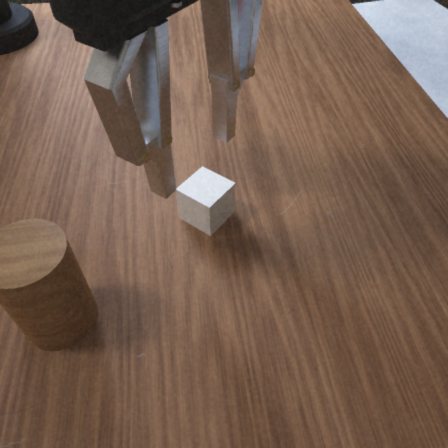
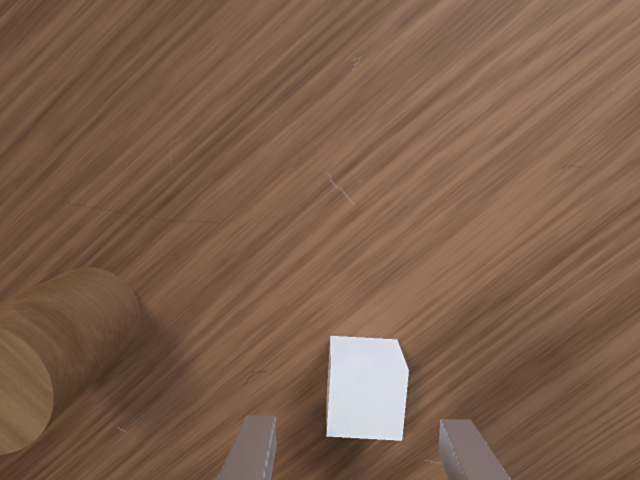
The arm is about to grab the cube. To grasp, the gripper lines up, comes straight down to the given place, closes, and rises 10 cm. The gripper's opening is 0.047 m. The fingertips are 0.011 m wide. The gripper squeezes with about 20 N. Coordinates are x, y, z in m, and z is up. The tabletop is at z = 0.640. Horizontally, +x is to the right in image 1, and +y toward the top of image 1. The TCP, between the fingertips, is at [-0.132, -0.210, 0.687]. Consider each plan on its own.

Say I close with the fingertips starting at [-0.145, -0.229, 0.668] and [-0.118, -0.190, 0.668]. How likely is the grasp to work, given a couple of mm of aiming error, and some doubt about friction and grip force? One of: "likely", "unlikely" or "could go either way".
unlikely

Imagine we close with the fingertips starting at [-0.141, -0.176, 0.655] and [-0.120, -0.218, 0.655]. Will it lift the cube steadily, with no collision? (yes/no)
no

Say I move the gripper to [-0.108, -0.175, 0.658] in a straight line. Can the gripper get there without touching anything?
No

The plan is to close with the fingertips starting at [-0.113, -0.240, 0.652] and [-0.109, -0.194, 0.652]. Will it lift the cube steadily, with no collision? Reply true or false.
false

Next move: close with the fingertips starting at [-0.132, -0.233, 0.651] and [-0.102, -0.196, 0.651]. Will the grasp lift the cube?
Yes

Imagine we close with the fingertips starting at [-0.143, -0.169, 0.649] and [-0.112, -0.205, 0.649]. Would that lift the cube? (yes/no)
no

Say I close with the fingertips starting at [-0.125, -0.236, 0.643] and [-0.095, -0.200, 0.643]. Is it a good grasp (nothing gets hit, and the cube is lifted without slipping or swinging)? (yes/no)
no
